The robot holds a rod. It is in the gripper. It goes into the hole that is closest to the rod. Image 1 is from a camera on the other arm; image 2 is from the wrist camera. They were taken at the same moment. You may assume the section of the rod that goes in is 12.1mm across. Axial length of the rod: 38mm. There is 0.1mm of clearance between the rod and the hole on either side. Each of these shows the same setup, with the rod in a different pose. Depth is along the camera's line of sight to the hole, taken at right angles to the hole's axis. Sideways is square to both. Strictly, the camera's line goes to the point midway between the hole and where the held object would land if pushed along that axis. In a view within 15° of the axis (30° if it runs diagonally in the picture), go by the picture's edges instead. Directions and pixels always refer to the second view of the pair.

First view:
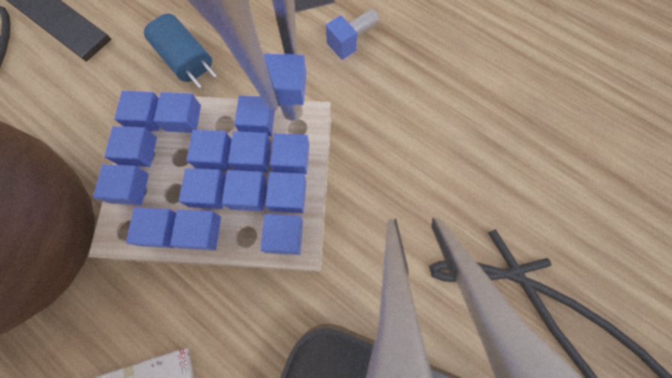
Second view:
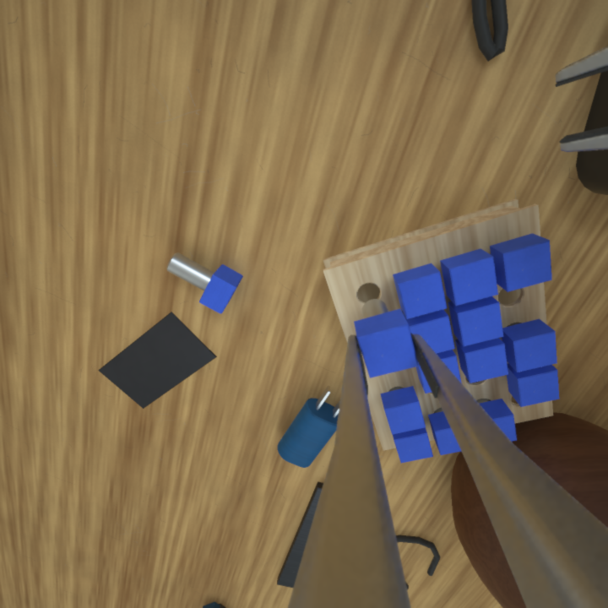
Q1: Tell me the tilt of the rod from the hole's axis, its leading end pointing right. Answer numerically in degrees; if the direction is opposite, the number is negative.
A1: 0
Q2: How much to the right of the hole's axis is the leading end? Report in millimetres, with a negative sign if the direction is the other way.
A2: 0.1
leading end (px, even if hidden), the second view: (374, 309)
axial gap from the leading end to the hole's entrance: 19.7 mm

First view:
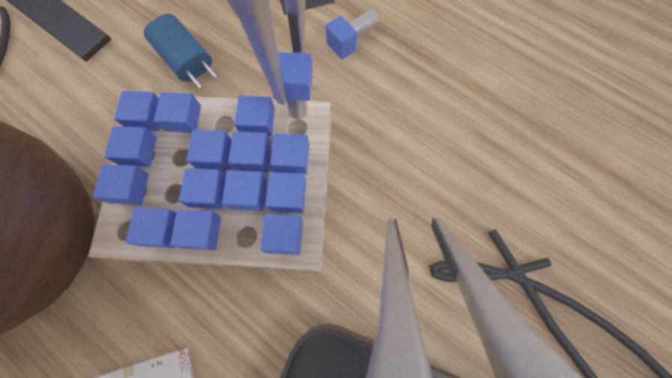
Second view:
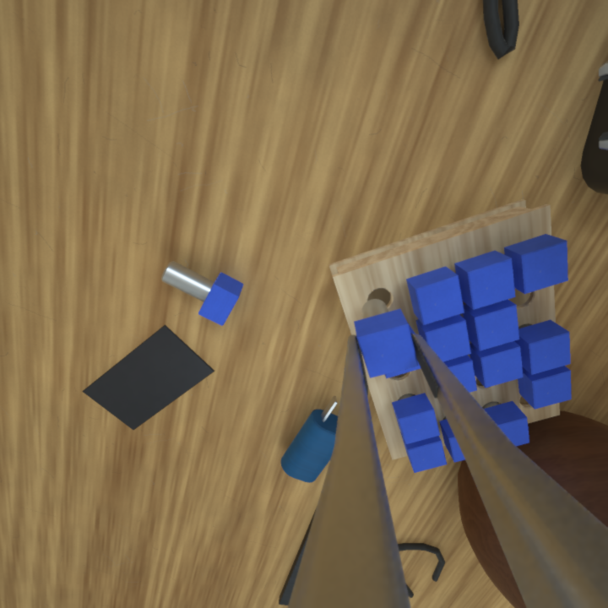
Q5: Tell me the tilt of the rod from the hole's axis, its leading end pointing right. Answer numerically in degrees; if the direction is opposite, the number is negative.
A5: 4
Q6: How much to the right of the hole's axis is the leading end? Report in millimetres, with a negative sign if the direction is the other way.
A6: -4.8
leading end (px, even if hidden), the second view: (374, 309)
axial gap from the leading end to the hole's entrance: 11.3 mm

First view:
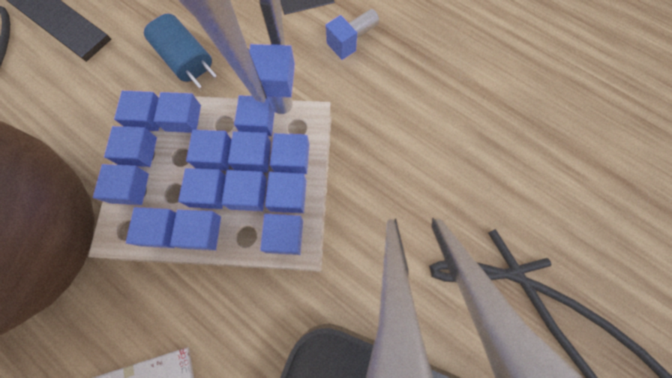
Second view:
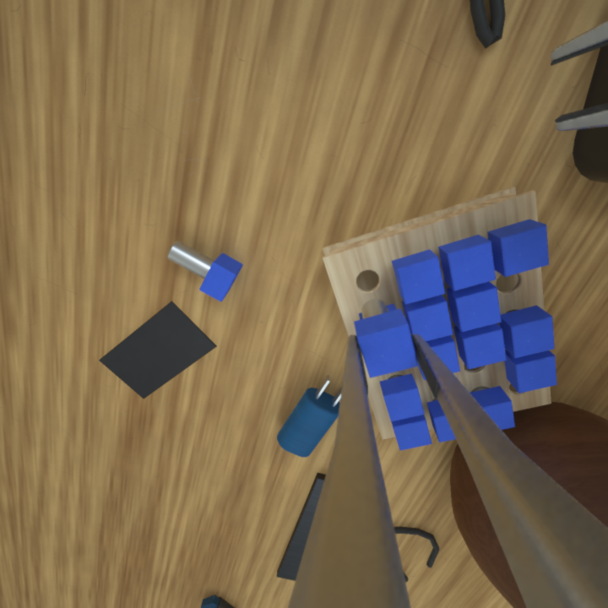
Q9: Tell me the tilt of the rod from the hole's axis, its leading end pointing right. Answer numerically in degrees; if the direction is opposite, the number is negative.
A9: 0
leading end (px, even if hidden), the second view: (374, 309)
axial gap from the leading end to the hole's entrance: 23.8 mm

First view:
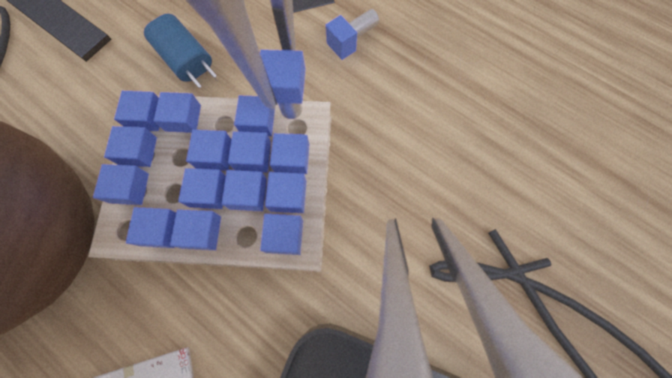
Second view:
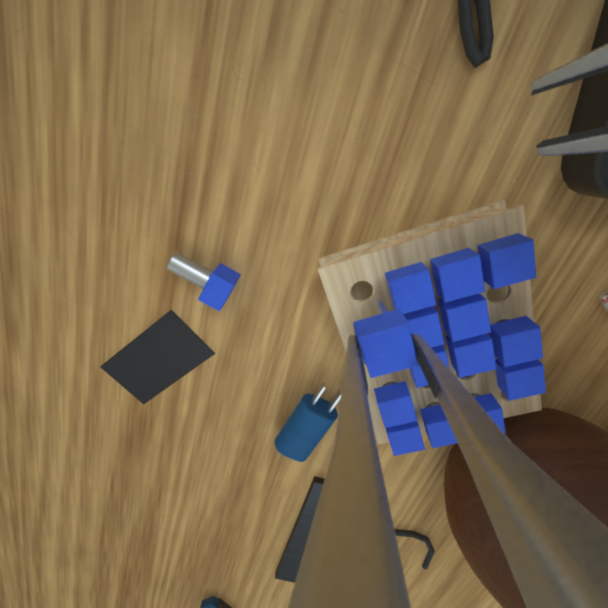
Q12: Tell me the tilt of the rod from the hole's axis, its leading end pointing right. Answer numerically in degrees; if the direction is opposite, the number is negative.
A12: -1
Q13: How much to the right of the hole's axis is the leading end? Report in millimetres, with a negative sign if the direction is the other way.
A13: 2.4
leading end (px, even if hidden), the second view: (372, 310)
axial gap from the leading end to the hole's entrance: 26.1 mm

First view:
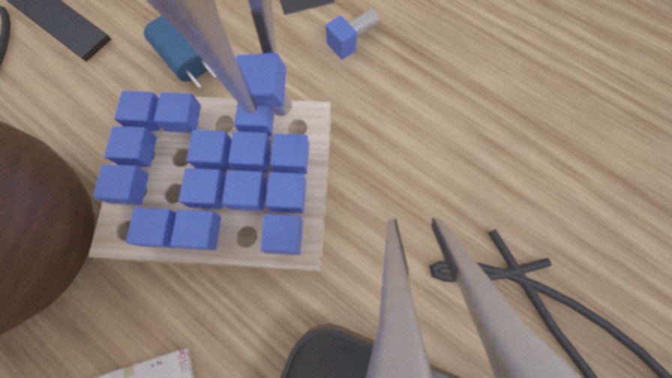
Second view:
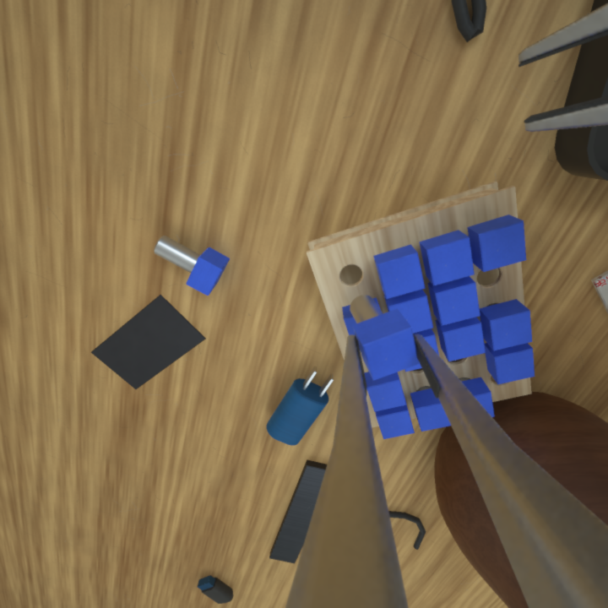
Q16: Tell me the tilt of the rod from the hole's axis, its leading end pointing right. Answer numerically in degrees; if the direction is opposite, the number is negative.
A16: -10
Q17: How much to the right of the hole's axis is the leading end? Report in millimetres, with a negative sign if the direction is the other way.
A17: 1.7
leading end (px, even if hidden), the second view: (361, 305)
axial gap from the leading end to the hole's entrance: 28.4 mm
